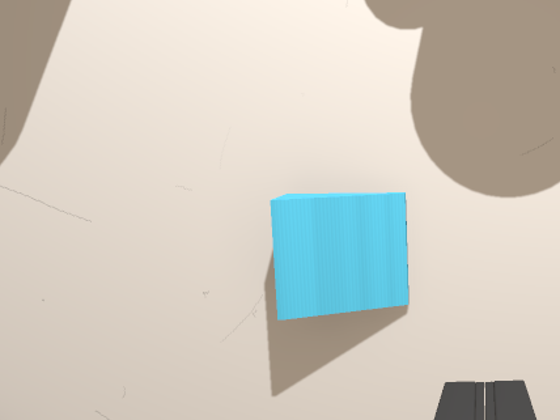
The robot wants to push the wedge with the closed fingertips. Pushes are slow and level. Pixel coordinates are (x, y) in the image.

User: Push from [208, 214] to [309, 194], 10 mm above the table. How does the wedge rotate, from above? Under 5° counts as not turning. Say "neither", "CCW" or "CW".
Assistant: CW
